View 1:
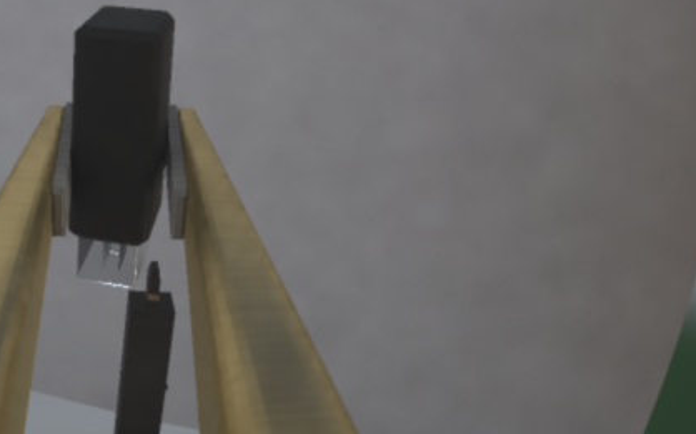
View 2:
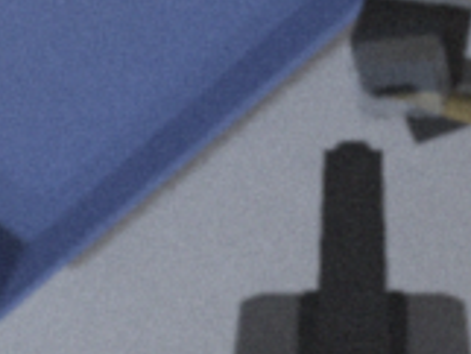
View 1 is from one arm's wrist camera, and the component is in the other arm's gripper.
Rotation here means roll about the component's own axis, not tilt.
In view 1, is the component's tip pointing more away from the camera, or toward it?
toward
